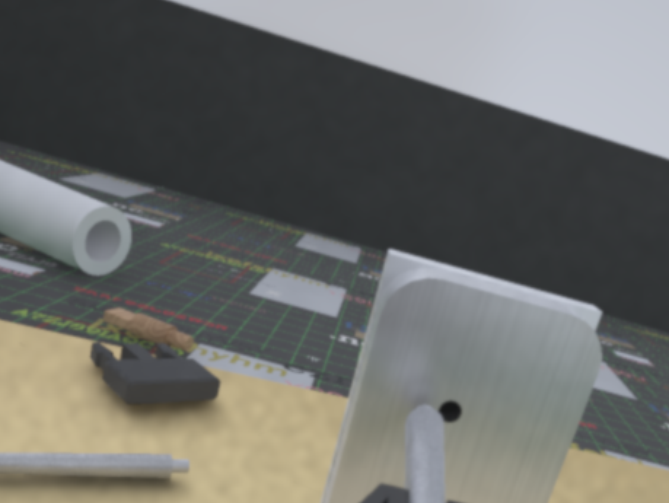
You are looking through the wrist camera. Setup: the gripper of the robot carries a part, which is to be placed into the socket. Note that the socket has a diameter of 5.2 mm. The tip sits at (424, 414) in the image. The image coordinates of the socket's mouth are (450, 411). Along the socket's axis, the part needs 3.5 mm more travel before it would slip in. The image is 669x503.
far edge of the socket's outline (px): (453, 422)
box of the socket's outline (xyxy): [438, 400, 462, 422]
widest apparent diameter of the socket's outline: 24 px
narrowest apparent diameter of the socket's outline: 22 px
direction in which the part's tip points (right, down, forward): [0.00, -0.35, 0.94]
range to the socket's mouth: 15.7 cm
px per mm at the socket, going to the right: 4.7
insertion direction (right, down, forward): [-0.09, -0.36, 0.93]
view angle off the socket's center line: 23°
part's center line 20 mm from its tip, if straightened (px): (434, 455)
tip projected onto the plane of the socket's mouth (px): (423, 408)
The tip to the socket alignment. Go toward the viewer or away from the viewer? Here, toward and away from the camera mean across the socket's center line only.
away
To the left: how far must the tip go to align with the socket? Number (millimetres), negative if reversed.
-5.4
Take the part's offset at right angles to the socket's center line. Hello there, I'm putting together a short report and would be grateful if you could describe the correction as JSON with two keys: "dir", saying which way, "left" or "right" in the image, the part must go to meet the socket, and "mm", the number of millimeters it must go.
{"dir": "right", "mm": 5.4}
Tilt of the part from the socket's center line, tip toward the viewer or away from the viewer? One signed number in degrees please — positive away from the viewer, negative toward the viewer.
2
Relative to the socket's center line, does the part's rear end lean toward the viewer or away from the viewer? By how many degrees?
2° toward
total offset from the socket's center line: 5.9 mm
